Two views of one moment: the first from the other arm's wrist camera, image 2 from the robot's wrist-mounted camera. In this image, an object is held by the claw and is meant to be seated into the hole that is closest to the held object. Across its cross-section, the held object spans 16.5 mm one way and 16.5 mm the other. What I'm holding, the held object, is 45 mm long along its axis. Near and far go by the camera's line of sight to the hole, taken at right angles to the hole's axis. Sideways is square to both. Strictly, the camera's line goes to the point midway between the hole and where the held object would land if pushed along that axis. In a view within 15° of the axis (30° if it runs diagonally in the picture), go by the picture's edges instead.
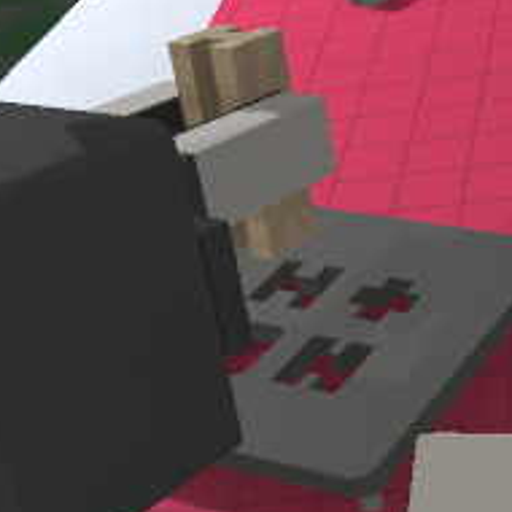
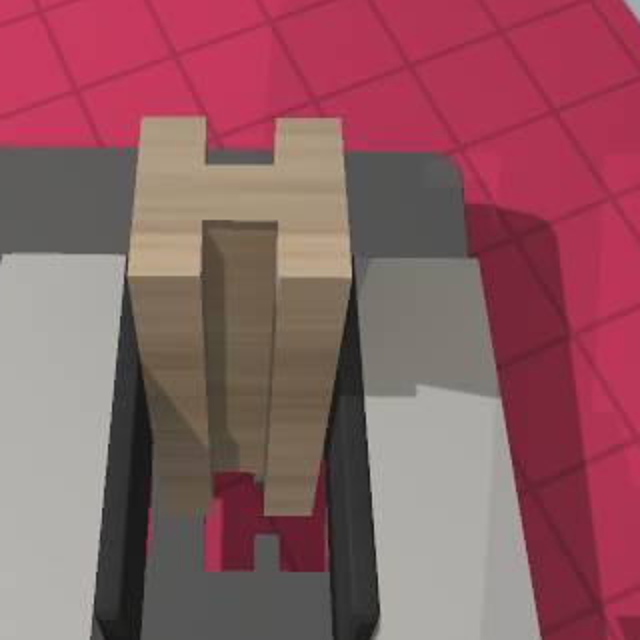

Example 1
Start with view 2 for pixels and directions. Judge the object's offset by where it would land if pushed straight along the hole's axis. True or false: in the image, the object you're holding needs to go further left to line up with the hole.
False
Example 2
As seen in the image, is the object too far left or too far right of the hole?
Too far left
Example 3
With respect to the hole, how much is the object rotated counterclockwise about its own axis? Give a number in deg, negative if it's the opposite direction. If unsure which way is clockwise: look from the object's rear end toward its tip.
0
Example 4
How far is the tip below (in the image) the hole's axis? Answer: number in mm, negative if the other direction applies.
-0.3
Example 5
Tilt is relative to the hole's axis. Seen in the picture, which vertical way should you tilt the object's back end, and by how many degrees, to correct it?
Down, 12°
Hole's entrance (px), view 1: (323, 363)
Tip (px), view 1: (265, 241)
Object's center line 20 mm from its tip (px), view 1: (248, 153)
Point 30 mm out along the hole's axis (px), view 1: (285, 257)
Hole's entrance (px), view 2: (267, 507)
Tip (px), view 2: (238, 449)
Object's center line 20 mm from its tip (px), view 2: (239, 359)
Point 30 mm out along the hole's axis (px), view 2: (276, 459)
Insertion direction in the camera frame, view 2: [-0.01, 0.36, 0.93]
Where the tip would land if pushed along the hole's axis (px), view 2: (236, 505)
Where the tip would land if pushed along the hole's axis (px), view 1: (309, 359)
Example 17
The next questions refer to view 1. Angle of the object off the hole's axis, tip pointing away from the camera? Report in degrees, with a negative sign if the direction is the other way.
-9
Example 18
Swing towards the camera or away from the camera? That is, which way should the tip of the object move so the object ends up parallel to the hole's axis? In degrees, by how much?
9° away
